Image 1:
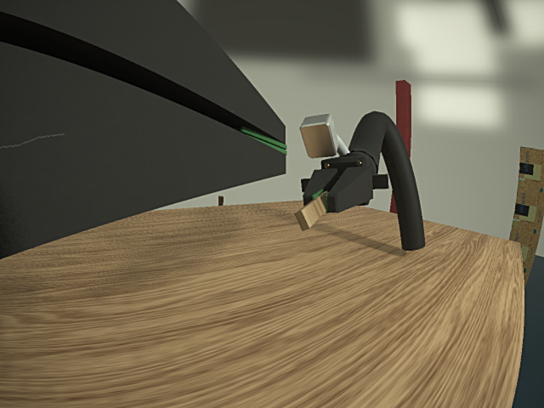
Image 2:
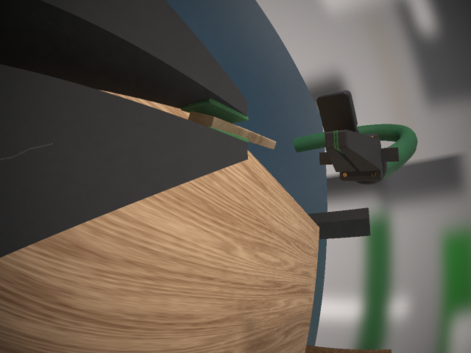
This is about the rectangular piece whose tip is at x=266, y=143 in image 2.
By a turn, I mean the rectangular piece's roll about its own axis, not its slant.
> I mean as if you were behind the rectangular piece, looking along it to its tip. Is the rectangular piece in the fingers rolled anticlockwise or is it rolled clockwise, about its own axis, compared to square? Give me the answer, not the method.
Clockwise
